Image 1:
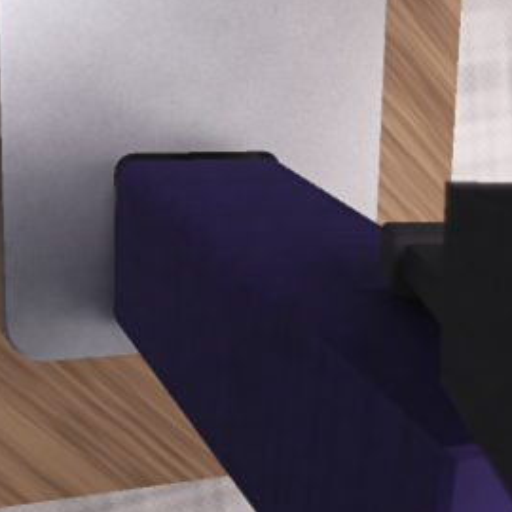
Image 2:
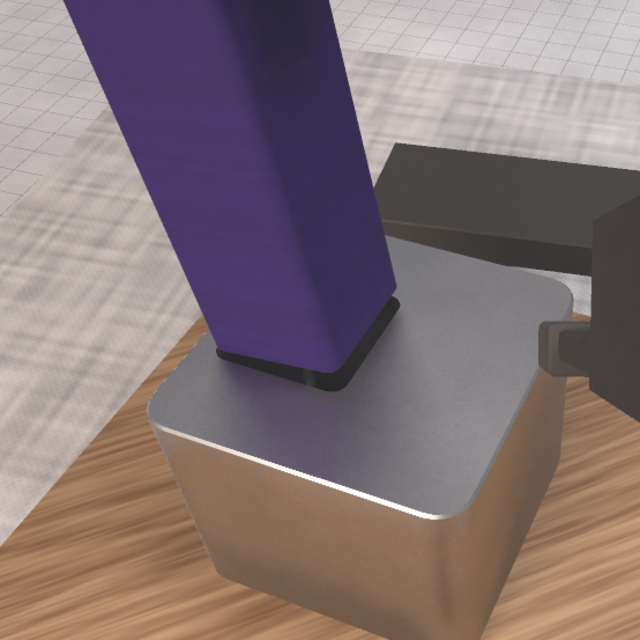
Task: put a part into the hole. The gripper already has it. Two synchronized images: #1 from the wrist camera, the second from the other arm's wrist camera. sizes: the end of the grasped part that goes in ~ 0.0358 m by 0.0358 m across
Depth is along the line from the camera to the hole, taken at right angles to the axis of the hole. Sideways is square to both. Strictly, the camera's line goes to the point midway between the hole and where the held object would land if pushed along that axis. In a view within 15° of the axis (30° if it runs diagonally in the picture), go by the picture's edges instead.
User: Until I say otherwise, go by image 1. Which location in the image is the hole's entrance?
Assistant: (199, 238)
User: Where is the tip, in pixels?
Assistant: (198, 241)
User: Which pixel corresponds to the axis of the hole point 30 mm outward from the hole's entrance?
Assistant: (251, 266)
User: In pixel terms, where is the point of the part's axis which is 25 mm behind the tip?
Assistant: (240, 280)
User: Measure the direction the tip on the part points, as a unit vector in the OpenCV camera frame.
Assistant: [-0.41, -0.33, 0.85]
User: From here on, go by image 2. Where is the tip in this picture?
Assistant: (309, 317)
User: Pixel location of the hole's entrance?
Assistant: (310, 326)
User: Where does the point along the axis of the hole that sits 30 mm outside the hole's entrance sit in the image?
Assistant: (289, 230)
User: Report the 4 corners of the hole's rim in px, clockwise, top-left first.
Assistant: (283, 266), (405, 299), (340, 395), (209, 355)
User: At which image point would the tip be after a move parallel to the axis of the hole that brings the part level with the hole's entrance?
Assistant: (310, 324)
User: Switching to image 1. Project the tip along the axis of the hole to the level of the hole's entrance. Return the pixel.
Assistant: (194, 239)
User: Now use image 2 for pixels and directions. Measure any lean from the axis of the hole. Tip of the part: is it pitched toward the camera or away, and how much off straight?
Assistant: Toward, 4.2°
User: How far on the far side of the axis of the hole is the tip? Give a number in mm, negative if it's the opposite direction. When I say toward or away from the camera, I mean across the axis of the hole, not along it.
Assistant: 0.9
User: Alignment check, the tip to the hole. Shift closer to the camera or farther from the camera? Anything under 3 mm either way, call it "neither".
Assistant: neither
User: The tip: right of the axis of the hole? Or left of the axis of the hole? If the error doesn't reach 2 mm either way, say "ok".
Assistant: ok
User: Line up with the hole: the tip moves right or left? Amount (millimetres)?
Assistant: 0.3 mm left
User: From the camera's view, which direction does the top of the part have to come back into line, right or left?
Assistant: Right
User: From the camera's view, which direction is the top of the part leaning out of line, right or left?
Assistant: Left
